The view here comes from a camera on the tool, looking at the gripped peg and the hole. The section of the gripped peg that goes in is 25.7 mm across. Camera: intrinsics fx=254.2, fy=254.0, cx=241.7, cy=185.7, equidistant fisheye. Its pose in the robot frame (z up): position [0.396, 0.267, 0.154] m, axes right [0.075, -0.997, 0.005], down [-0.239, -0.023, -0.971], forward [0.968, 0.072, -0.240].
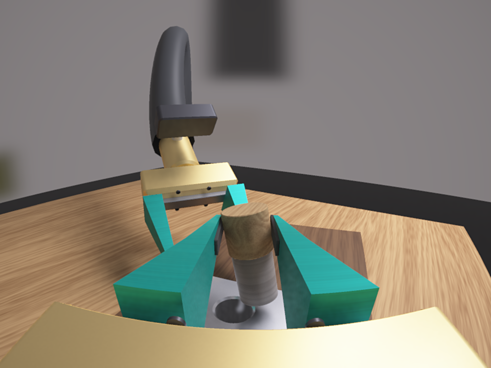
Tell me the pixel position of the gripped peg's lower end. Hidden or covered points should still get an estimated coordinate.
(259, 295)

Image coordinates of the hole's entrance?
(233, 308)

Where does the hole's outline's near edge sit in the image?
(232, 321)

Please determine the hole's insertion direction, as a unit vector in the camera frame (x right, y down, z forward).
[0.00, 0.97, 0.24]

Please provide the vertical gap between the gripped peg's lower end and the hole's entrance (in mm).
12.0 mm

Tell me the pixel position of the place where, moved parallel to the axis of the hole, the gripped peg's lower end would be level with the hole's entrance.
(258, 308)

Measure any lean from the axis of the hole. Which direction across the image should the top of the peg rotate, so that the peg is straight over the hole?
Right

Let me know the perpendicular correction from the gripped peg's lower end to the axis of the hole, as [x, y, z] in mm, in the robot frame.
[-2.1, 16.8, 0.0]

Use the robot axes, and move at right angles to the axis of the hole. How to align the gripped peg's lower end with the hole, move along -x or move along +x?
-x

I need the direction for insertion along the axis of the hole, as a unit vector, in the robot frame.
[0.00, 0.00, -1.00]

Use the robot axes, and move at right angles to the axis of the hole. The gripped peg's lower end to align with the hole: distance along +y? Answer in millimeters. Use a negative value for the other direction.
16.8

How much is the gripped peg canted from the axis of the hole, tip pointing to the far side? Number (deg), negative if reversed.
-4.2

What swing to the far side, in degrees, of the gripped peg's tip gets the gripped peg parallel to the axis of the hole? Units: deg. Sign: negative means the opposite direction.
4.2
